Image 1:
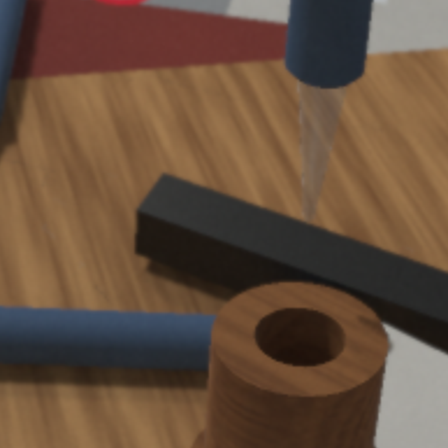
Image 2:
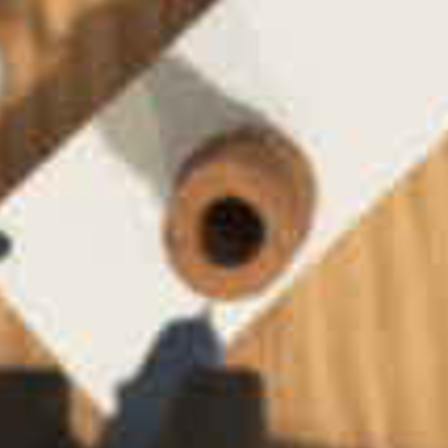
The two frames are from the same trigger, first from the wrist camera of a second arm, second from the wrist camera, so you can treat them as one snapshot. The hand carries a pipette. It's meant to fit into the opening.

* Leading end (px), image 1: (308, 219)
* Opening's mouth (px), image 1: (300, 336)
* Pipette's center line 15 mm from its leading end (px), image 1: (319, 117)
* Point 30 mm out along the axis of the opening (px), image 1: (322, 132)
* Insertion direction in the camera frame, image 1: [-0.11, 0.86, 0.50]
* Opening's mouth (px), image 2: (230, 232)
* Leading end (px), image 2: (209, 306)
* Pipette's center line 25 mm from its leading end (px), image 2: (184, 359)
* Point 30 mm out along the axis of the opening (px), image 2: (205, 279)
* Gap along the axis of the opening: 11.9 mm
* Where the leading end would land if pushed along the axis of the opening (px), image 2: (218, 285)
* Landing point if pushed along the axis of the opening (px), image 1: (300, 294)
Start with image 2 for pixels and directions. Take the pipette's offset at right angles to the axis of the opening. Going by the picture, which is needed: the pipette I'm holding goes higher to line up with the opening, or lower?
higher
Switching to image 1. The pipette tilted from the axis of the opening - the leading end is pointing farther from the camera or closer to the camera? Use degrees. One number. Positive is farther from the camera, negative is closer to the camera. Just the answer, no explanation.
0
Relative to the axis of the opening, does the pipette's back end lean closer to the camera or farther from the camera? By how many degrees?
0 deg
